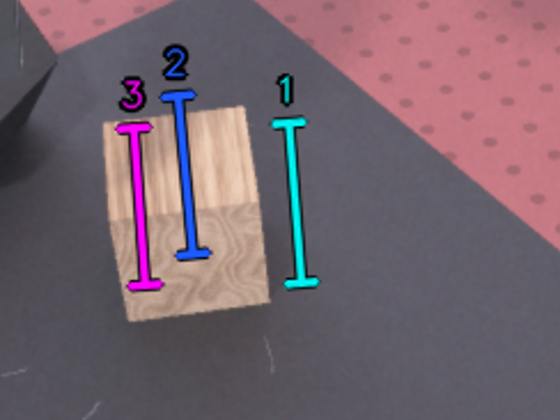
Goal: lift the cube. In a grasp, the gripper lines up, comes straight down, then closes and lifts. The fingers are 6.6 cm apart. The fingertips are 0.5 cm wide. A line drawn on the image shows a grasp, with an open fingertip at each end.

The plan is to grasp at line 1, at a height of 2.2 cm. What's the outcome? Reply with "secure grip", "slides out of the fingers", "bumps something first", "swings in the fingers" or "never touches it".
never touches it
